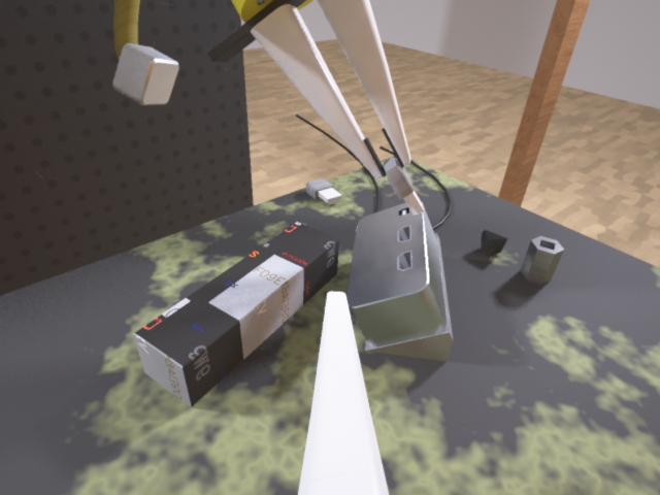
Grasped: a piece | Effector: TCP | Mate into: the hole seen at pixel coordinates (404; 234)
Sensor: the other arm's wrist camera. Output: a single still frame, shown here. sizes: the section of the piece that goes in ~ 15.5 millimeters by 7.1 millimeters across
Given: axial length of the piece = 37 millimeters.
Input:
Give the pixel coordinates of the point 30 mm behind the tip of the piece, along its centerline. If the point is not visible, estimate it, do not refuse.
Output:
(395, 172)
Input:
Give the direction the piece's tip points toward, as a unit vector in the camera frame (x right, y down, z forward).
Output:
[0.55, 0.72, 0.42]
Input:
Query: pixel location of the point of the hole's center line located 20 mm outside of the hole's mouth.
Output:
(393, 209)
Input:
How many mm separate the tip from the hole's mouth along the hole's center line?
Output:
8 mm
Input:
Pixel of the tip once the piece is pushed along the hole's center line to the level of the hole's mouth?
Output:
(421, 218)
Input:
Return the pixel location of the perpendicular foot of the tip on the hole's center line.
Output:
(400, 224)
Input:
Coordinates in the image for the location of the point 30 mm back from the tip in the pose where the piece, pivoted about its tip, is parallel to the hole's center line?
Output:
(401, 169)
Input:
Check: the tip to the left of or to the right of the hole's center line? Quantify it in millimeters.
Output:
Right, 14 mm
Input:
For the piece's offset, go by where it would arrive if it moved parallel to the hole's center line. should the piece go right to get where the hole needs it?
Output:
no
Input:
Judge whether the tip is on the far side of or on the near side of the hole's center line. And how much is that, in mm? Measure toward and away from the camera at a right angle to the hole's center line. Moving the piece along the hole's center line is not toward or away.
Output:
Far side, 11 mm
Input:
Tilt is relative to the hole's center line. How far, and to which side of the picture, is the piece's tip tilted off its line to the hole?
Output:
9° to the right
